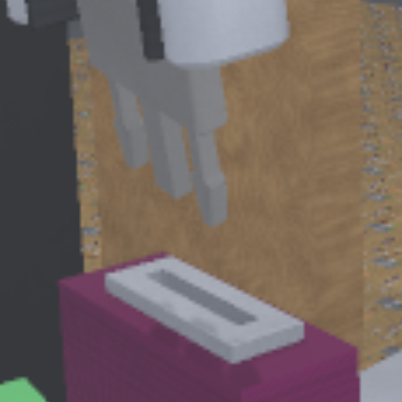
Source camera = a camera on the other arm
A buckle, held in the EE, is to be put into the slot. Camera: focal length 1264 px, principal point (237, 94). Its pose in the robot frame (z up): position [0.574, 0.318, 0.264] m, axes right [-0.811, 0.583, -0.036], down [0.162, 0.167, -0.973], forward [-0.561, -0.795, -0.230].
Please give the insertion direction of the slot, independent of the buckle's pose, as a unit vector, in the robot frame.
[0.00, 0.00, -1.00]
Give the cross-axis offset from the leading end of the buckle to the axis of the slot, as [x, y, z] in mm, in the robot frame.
[-4.7, -0.5, 0.0]
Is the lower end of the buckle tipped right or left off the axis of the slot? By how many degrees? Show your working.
Lower end at (174, 189)
20 mm back along its center line: (158, 102)
If it were straight, that would be at (170, 88)
The difference has a component of 12.1 px left
At about 5.37 px/mm, that's 12.1 / 5.37 = 2.3 mm
Its tail end leans asin(2.3 / 20) = 7° that way, so its lower end points right
=> 7 deg right
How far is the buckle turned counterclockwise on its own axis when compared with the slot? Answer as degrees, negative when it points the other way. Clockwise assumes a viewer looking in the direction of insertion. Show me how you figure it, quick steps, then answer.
Across its lower end, its midline runs from (166, 194) to (183, 185)
Matched to the slot, that would run from (166, 194) to (183, 185)
So it's rolled about 0°
=> 0
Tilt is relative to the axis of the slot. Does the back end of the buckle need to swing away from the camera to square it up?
Yes
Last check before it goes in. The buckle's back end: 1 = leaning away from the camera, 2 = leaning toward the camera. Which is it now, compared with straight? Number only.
2
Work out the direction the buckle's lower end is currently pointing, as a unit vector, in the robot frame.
[-0.27, -0.21, -0.94]
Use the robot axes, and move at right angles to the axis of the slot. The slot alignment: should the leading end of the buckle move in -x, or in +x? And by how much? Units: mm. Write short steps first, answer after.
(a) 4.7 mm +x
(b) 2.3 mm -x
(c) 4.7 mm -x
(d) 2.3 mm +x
Move right ≈ 3.7 mm, along [-0.84, 0.54, 0.00]
Move away from the camera ≈ 3.0 mm, along [-0.54, -0.84, 0.00]
x: 3.7 × -0.84 + 3.0 × -0.54 = -4.7 mm
=> c
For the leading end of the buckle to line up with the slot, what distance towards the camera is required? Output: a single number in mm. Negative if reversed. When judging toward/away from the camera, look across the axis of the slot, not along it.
-3.0
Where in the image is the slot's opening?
(199, 295)
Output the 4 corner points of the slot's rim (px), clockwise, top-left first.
(143, 274), (163, 269), (260, 319), (238, 326)
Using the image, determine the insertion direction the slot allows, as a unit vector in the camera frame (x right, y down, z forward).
[0.04, 0.97, 0.23]
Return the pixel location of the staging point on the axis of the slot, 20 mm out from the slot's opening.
(194, 200)
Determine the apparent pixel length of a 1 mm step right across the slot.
5.0
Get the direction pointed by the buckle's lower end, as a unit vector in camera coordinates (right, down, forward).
[0.13, 0.84, 0.53]
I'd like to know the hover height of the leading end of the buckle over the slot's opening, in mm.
23.3
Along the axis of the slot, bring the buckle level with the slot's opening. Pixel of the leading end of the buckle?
(180, 302)
